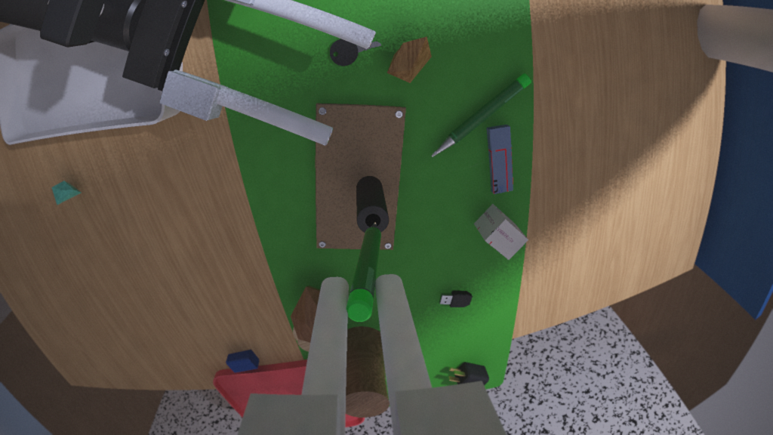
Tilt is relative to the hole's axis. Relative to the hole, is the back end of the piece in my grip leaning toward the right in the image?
No

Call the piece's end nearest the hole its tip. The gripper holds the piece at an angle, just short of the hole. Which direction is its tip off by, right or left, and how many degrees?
Right, 6 degrees

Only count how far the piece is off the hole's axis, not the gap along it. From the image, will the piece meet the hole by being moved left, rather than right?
Yes

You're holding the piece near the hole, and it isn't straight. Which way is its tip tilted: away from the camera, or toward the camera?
away

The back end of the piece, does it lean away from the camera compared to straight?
No

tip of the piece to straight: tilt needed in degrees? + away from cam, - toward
-10°
